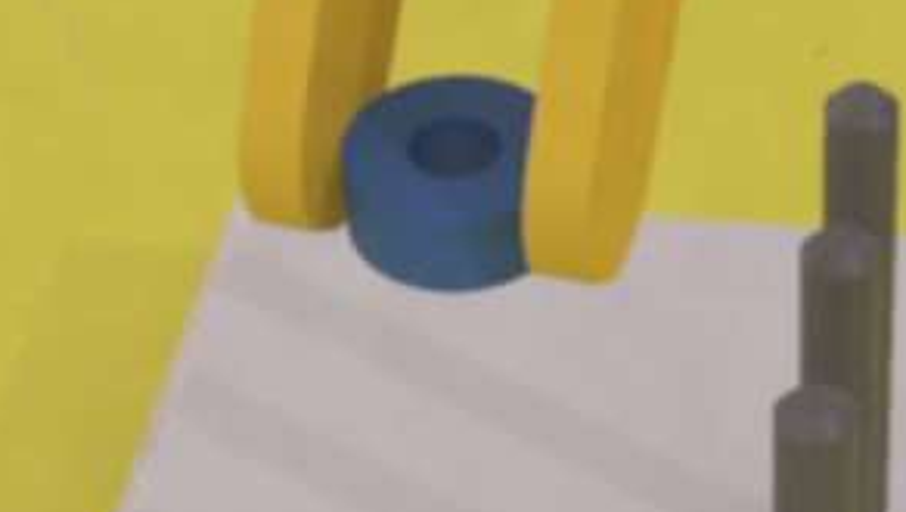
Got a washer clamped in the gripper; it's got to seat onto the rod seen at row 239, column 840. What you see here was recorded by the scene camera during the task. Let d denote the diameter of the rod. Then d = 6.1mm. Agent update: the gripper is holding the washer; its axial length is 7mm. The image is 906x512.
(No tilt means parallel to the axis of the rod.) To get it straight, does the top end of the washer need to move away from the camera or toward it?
Away
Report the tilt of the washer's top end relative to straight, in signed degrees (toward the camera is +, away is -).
+3°
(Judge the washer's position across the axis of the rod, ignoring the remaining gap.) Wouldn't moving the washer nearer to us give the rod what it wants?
No
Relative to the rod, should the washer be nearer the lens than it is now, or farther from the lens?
Farther
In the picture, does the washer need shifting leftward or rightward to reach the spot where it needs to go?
It needs shifting rightward.
